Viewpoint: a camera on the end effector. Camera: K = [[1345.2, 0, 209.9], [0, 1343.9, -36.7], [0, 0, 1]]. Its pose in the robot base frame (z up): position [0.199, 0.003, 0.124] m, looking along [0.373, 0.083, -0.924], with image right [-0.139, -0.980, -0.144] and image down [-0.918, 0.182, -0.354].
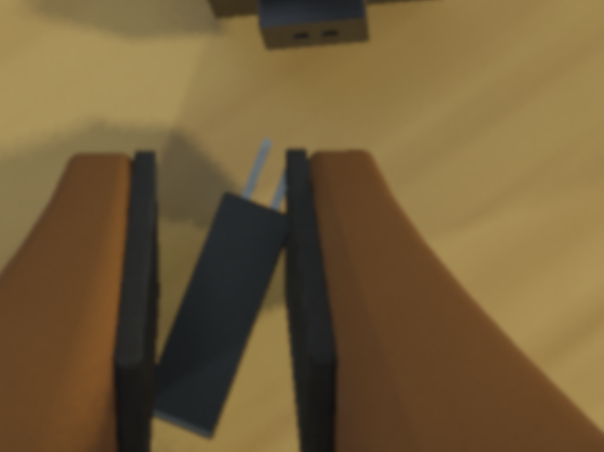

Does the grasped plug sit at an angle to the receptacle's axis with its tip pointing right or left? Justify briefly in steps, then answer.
Tip at (281, 145)
20 mm back along its center line: (197, 369)
If it were straight, that would be at (297, 388)
The difference has a component of 98.6 px left
At about 12.39 px/mm, that's 98.6 / 12.39 = 8.0 mm
Its back end leans asin(8.0 / 20) = 24° that way, so its tip points right
=> right
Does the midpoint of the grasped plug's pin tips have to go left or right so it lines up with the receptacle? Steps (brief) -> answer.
Tip at (281, 145), receptacle at (315, 34)
Gap along the axis ≈ 9.3 mm
Pushed straight in, it lands at (275, 43)
Its miss has a component of 40.5 px left
Scale that way ≈ 11.38 px/mm
Offset = 40.5 / 11.38 = 3.6 mm
=> right
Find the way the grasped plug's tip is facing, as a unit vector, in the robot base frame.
[0.87, -0.48, -0.11]
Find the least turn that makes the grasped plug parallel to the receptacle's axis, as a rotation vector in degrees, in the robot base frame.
[-1, -6, 23]
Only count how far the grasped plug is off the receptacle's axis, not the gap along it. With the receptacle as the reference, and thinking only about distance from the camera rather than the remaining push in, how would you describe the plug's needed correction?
Closer to the camera
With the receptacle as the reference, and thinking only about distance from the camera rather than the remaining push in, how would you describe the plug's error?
Further from the camera than the target
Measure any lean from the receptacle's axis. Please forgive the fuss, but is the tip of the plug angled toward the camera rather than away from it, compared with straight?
No
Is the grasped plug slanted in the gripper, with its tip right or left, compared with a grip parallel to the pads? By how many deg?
right, 22 deg
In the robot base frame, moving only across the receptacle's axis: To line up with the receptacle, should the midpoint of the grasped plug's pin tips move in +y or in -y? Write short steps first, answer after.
Move right ≈ 3.6 mm, along [-0.09, -0.99, -0.06]
Move away from the camera ≈ -1.6 mm, along [0.01, 0.06, -1.00]
y: 3.6 × -0.99 + -1.6 × 0.06 = -3.7 mm
=> -y
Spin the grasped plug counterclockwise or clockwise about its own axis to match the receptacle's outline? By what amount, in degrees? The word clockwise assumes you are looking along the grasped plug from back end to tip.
Unclear from this view: probably between 10 deg clockwise and 18 deg counterclockwise. A closer look or another angle would help.
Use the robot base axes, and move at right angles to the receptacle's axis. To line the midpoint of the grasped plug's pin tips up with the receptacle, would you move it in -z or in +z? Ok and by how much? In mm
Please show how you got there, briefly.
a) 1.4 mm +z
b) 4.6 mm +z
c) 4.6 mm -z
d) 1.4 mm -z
Move right ≈ 3.6 mm, along [-0.09, -0.99, -0.06]
Move away from the camera ≈ -1.6 mm, along [0.01, 0.06, -1.00]
z: 3.6 × -0.06 + -1.6 × -1.0 = 1.4 mm
=> a
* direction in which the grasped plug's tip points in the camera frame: [0.36, -0.85, 0.39]
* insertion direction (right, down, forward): [-0.05, -0.93, 0.36]
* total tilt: 24 deg
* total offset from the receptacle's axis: 3.9 mm
